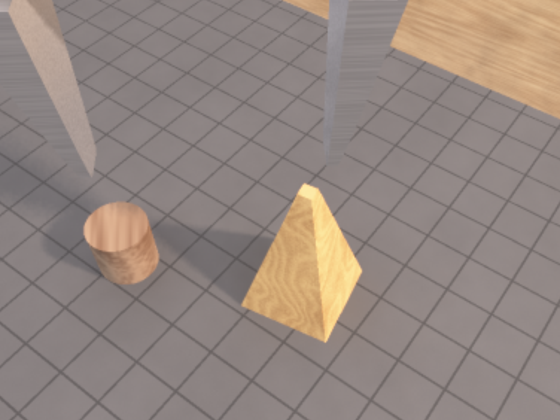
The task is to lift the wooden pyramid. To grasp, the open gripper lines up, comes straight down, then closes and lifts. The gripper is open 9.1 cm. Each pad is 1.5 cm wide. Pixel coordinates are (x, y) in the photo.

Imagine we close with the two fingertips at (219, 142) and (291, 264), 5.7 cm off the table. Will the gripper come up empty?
Yes
